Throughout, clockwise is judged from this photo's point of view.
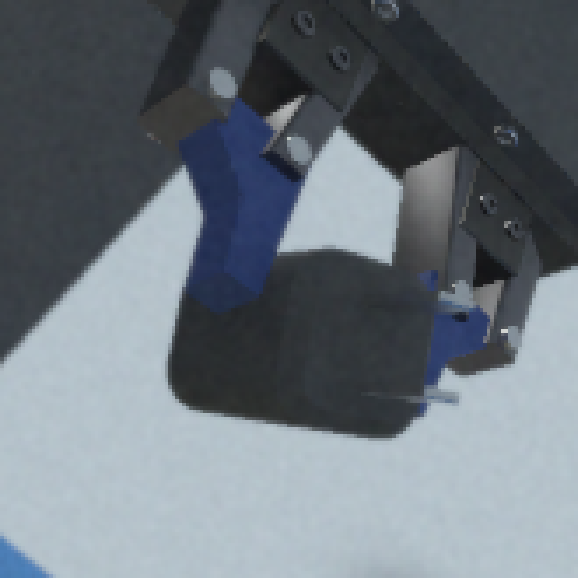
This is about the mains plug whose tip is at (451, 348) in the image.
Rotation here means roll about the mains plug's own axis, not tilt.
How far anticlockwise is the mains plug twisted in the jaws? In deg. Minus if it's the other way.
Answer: +19.8

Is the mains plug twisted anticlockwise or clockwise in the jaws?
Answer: Anticlockwise
